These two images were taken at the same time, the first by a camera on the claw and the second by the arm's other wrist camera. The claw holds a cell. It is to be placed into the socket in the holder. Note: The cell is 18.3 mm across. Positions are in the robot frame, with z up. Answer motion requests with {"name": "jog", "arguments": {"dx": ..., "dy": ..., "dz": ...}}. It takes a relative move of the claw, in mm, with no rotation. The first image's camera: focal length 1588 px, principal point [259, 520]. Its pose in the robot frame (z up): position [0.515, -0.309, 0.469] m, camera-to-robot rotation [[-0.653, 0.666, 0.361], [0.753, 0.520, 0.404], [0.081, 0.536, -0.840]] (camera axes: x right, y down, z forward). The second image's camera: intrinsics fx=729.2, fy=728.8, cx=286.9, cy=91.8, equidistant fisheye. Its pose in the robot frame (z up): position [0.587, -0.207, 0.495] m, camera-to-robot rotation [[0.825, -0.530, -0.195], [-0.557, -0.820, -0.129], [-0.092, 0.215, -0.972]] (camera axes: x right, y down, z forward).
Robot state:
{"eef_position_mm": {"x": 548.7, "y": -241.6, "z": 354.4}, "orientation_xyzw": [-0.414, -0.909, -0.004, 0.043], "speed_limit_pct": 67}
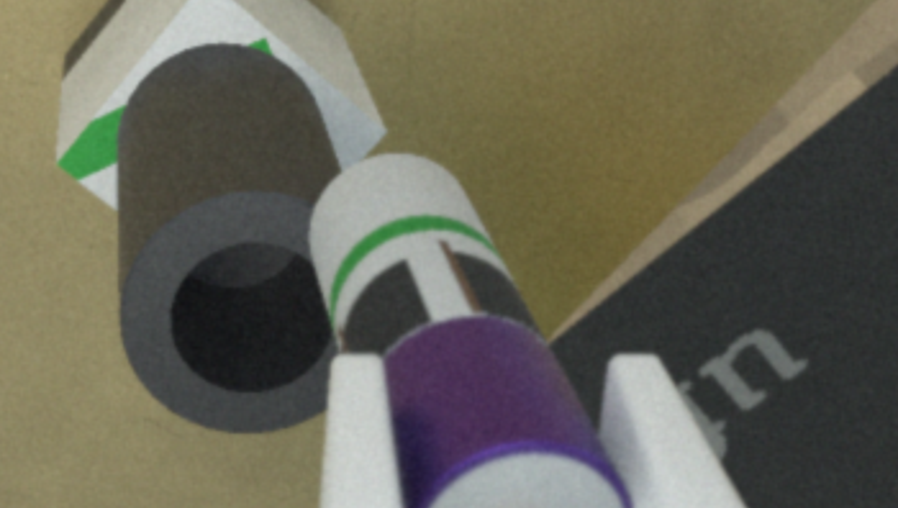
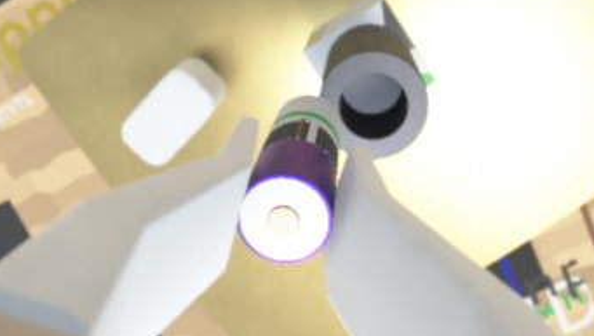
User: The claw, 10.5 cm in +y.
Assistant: {"name": "jog", "arguments": {"dx": 0.0, "dy": 105.0, "dz": 0.0}}
